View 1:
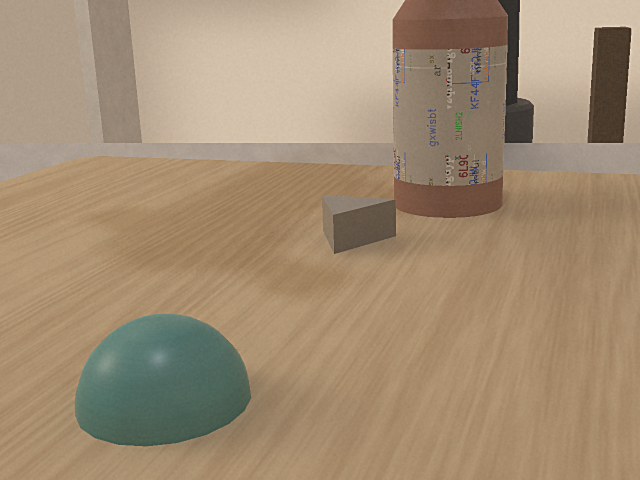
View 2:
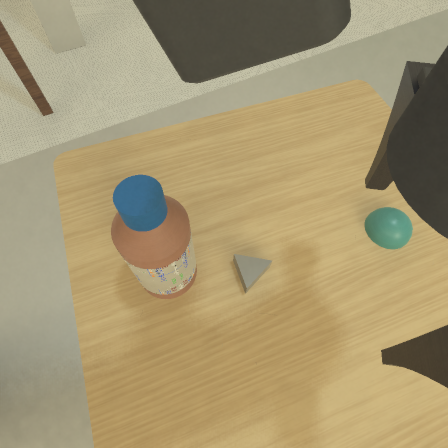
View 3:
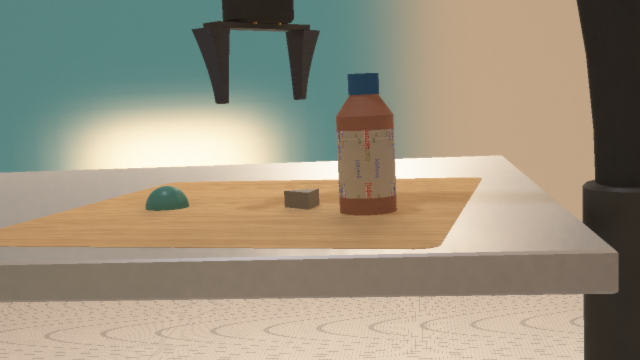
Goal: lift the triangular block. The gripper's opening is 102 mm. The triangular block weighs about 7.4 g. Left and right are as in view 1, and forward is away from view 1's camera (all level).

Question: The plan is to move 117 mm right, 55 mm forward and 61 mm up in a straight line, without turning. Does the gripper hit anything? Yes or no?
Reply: No
